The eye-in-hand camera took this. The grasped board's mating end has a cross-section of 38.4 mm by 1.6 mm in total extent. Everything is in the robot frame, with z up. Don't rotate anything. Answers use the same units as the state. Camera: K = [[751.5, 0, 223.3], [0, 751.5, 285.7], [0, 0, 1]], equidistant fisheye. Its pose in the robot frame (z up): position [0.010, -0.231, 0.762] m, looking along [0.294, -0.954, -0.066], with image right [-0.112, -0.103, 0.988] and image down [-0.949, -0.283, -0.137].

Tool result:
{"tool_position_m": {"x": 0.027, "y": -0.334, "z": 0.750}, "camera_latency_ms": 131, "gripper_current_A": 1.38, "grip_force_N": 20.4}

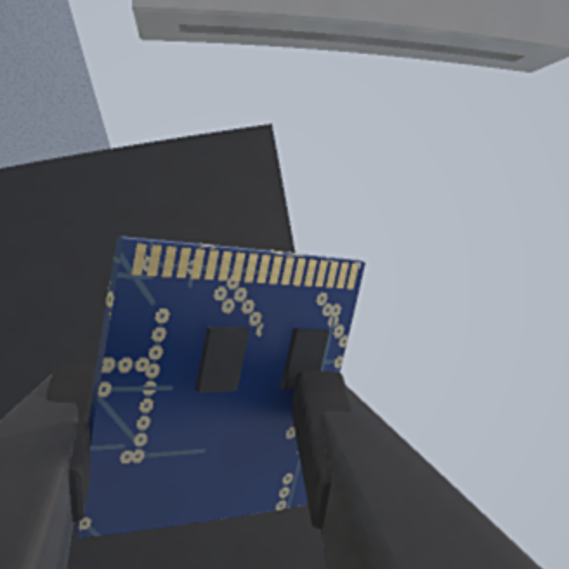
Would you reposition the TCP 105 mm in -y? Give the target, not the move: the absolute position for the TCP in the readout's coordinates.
{"x": 0.027, "y": -0.439, "z": 0.750}

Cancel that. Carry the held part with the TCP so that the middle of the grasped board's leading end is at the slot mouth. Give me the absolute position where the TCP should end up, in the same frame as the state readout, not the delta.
{"x": 0.044, "y": -0.315, "z": 0.765}
